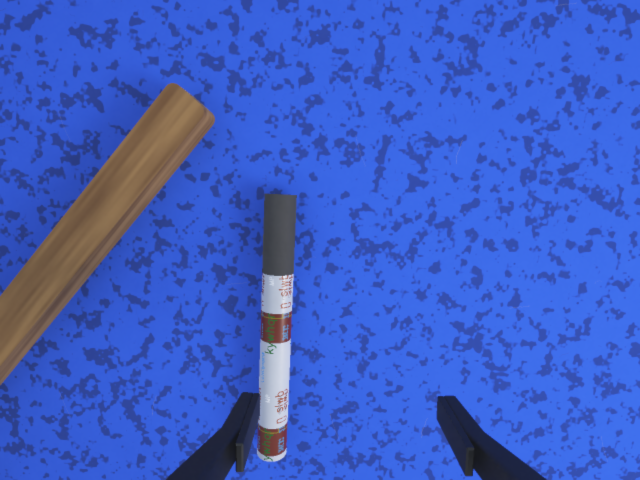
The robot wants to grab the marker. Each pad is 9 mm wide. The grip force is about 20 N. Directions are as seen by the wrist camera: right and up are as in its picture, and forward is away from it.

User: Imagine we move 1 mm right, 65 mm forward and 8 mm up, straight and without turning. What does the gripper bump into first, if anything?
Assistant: The marker
